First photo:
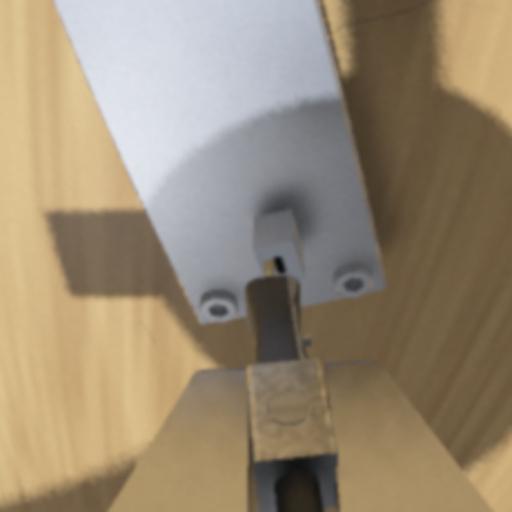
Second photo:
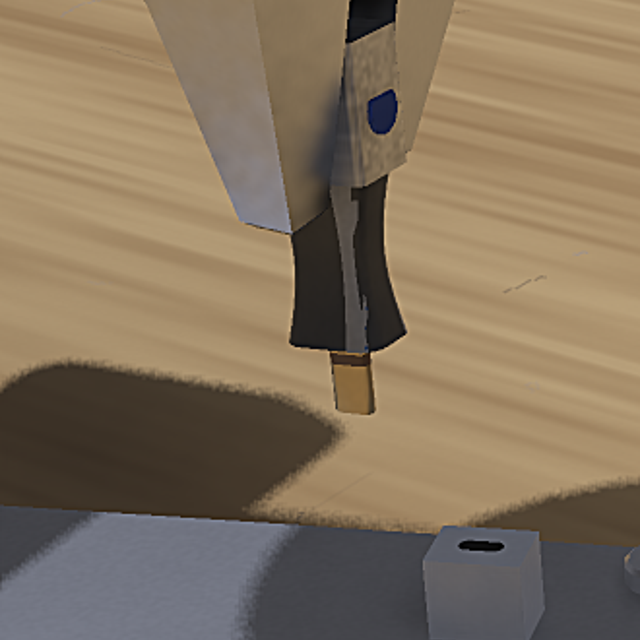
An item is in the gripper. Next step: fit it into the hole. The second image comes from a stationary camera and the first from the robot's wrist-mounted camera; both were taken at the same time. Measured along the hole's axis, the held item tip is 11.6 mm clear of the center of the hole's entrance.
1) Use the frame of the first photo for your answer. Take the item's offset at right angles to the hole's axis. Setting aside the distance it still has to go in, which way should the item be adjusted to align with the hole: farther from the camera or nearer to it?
Farther
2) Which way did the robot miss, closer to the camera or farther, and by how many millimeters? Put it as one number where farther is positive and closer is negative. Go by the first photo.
-10.2 mm
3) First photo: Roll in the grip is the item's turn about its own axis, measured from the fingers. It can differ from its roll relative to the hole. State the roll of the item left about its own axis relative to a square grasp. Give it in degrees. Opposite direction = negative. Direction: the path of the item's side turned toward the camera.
0
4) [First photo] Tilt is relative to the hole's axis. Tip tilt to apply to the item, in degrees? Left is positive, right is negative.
-4°
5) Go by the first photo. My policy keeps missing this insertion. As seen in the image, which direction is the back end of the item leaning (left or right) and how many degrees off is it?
Right, 4 degrees
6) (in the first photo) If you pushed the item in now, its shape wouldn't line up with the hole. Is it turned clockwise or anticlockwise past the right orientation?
It's turned clockwise past it.
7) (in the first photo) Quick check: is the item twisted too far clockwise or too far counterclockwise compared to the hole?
clockwise
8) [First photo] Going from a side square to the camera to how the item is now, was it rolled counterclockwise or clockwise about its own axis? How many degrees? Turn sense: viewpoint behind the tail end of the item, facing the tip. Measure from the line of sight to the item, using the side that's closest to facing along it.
Unclear from this view: probably between 8 degrees clockwise and 22 degrees counterclockwise. I'd look again from closer, or from another side.
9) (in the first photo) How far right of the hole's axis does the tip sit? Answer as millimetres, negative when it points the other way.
-1.5
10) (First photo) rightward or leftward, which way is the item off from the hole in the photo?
leftward
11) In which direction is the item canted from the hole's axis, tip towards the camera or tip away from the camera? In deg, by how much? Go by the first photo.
4 degrees away
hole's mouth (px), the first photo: [279, 264]
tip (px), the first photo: [269, 269]
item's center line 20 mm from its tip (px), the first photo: [283, 386]
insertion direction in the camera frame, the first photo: [0.02, -0.47, 0.88]
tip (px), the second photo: [356, 410]
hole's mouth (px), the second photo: [481, 546]
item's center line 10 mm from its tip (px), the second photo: [344, 298]
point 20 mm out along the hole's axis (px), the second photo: [463, 331]
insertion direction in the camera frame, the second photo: [0.03, 0.91, 0.41]
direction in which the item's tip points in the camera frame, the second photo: [0.05, 0.95, 0.32]
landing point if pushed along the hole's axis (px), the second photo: [368, 532]
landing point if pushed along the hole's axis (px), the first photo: [268, 213]
